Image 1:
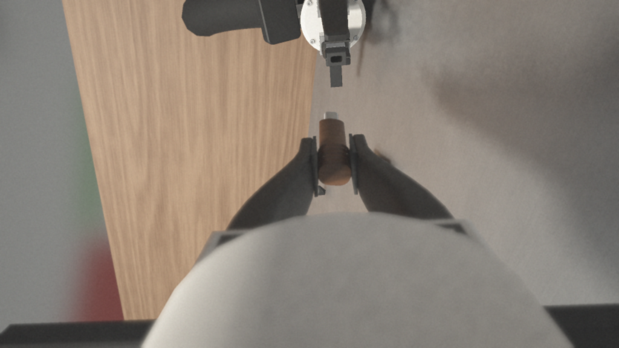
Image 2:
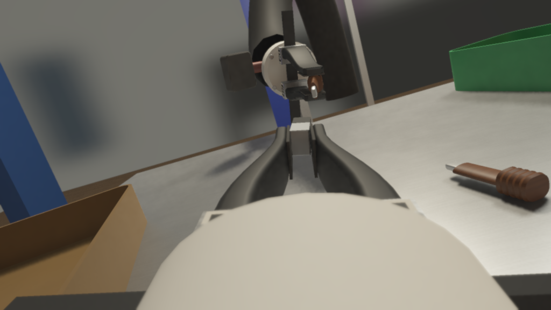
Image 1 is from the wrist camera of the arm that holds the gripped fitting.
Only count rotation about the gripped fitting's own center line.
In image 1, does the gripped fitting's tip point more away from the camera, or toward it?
away

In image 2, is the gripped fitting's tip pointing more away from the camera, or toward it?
toward

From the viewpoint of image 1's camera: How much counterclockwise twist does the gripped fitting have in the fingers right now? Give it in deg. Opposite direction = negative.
-8.6
